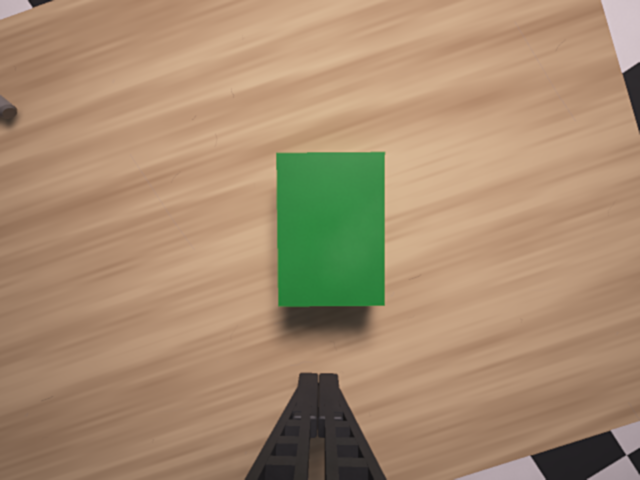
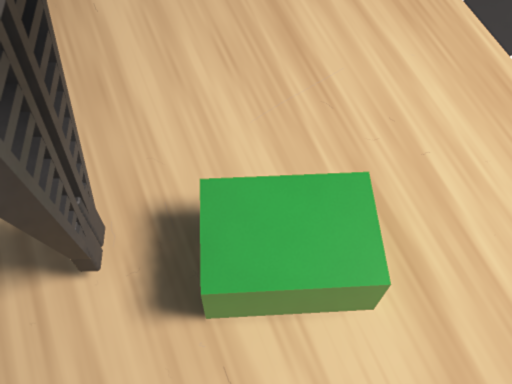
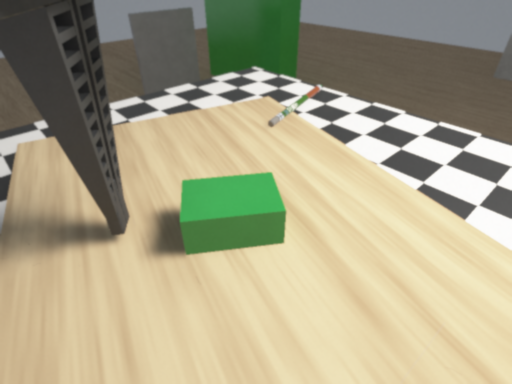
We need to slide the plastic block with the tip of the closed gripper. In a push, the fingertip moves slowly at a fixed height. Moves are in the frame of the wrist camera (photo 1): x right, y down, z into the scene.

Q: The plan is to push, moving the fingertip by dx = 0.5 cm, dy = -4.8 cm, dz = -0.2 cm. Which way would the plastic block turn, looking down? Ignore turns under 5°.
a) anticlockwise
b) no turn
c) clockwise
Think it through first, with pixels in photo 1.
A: The push goes from (318, 380) to (329, 277).
In photo 1, it goes mostly up.
The center of mass is at (330, 229).
The push's line passes through the center of mass.
Pushing up, through the center of mass, slides it with almost no turn.
Answer: b

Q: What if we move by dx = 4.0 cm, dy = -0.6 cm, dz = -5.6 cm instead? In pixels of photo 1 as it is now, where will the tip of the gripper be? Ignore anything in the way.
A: (461, 451)

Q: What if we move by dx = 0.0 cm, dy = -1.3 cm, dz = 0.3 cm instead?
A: (318, 349)

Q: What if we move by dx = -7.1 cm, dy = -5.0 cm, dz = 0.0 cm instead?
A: (164, 271)

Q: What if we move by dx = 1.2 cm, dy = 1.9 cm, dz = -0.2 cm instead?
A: (345, 423)
